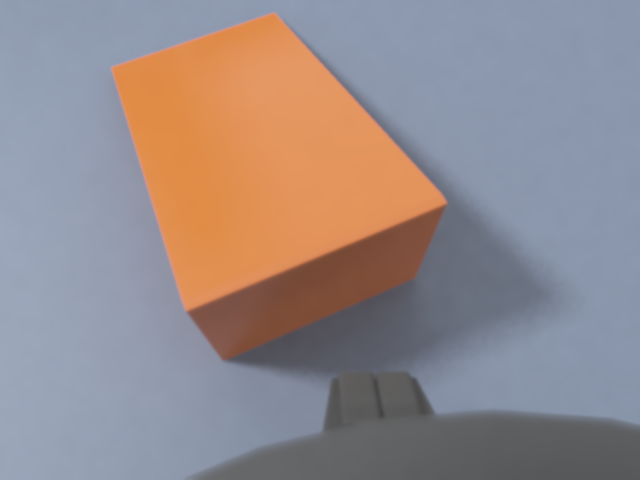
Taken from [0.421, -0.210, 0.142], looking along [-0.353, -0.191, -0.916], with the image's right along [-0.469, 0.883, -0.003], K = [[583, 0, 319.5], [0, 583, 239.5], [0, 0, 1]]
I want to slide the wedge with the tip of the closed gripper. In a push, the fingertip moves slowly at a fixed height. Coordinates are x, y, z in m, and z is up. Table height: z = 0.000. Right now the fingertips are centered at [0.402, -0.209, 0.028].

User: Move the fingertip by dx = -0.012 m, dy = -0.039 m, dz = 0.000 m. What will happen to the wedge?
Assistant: It slides, and turns clockwise by about 15° (seen from above).

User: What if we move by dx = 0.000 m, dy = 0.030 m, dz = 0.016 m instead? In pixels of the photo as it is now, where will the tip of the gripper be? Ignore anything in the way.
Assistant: [556, 476]

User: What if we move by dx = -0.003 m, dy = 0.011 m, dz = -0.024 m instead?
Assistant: [413, 428]
